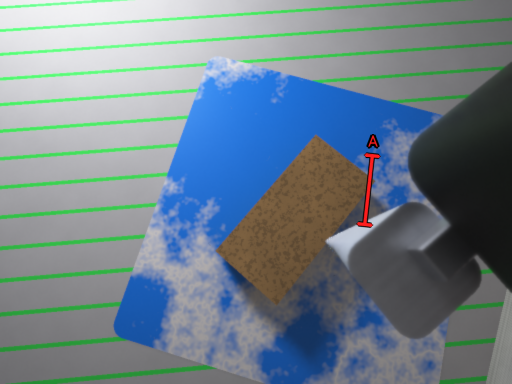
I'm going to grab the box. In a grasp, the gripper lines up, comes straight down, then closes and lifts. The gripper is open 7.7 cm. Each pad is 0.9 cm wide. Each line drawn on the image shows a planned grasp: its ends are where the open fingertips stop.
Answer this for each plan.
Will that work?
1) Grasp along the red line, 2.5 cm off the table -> No
